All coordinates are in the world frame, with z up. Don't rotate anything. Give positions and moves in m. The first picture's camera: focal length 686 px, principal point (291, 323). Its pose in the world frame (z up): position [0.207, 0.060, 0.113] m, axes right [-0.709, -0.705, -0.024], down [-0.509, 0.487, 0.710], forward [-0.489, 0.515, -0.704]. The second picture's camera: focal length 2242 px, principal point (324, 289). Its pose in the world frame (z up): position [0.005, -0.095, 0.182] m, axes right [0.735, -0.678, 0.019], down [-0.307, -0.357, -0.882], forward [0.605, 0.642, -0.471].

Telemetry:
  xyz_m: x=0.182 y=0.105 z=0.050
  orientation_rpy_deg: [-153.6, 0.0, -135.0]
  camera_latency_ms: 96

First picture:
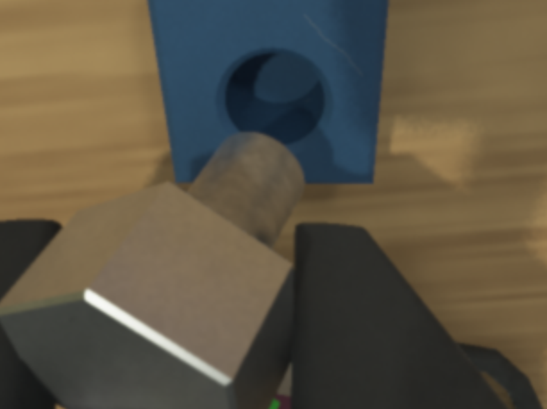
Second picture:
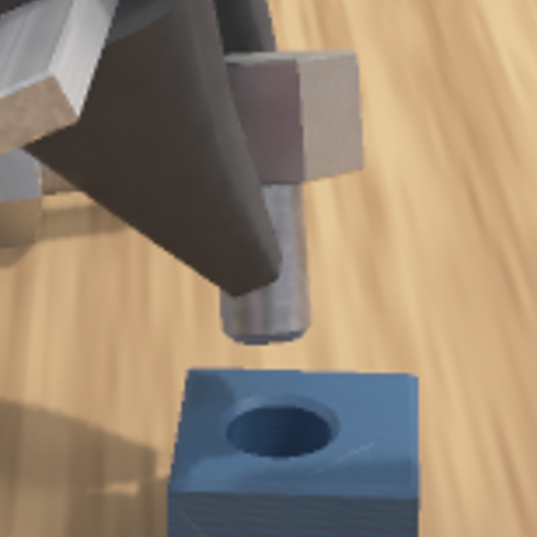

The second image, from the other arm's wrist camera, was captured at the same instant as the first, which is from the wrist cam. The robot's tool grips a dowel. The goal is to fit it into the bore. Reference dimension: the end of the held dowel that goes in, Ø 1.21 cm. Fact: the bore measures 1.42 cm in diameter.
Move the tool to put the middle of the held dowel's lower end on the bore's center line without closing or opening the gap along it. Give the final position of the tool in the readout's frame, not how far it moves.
x=0.183 y=0.103 z=0.050
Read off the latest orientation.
[-153.6, 0.0, -135.0]
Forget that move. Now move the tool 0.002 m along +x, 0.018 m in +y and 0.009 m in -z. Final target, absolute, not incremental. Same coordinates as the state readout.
x=0.184 y=0.123 z=0.041
